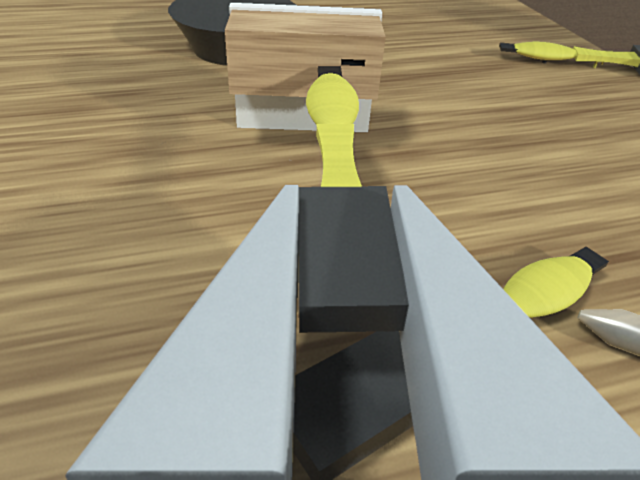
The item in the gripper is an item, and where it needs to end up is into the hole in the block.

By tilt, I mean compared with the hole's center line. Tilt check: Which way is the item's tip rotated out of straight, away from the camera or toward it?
The tip is rotated 2° toward the camera.

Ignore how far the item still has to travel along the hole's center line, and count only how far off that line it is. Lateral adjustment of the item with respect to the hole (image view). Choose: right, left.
Right

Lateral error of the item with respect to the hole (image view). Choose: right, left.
Left
